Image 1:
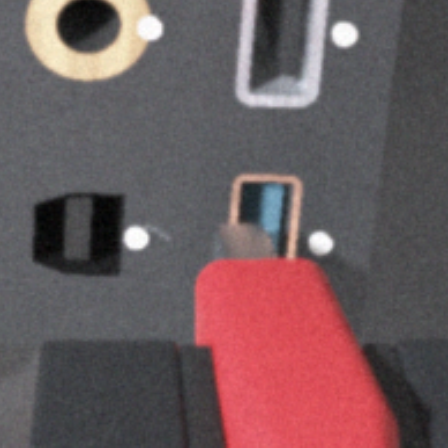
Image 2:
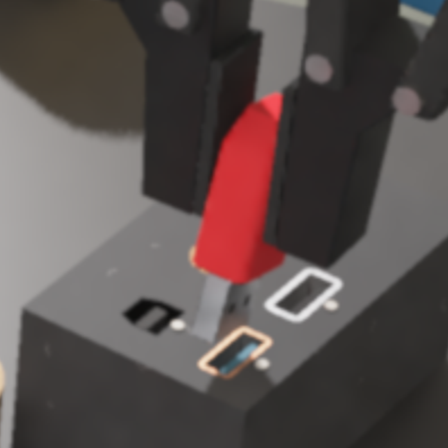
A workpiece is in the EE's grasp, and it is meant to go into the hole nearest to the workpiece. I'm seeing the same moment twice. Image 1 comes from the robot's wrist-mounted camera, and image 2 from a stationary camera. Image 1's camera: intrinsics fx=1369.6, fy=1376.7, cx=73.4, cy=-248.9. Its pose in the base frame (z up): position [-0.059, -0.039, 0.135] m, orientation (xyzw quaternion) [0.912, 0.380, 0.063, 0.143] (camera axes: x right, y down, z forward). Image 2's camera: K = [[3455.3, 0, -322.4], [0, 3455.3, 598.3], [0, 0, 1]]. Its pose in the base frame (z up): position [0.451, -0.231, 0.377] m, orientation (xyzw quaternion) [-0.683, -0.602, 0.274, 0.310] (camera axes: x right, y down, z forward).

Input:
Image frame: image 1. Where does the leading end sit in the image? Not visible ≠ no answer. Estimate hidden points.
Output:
[238, 290]
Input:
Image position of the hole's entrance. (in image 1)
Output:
[262, 240]
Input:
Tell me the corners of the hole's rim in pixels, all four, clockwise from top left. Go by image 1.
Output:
[240, 180], [295, 181], [283, 298], [229, 296]
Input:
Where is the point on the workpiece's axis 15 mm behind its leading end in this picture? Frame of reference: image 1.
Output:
[267, 377]
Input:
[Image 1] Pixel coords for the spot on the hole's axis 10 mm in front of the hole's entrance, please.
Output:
[278, 318]
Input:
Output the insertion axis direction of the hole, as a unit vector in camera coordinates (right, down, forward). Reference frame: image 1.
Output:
[-0.01, -0.31, 0.95]
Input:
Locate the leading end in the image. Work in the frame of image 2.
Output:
[219, 330]
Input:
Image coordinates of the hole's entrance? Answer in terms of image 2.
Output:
[235, 353]
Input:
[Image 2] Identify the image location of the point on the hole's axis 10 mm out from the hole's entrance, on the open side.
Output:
[241, 304]
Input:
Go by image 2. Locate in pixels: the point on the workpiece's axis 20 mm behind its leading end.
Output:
[249, 219]
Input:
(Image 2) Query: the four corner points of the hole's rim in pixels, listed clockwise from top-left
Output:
[201, 364], [243, 330], [268, 341], [227, 376]
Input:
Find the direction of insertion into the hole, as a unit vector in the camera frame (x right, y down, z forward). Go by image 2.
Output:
[0.00, 0.75, 0.66]
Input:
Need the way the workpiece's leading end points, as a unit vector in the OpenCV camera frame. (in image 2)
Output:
[-0.17, 0.86, 0.49]
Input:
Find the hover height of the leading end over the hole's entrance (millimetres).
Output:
4.5
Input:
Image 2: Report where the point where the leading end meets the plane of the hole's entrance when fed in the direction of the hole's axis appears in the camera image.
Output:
[216, 352]
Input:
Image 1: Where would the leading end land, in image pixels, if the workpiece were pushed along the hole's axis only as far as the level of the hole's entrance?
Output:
[232, 256]
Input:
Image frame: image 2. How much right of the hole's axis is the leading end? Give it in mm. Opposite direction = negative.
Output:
-3.1
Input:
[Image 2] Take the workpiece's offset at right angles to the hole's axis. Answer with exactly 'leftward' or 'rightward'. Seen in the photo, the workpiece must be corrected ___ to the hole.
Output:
rightward
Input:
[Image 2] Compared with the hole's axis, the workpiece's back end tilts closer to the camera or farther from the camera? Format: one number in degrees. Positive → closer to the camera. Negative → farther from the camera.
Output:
-13
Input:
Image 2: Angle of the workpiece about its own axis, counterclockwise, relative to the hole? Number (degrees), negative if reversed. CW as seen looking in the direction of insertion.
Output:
2
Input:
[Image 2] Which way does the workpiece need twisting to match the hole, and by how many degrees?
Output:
Clockwise, 2°
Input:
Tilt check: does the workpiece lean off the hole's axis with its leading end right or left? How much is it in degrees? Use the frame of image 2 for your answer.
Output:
7° left
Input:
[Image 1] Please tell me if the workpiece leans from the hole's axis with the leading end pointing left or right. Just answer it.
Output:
left
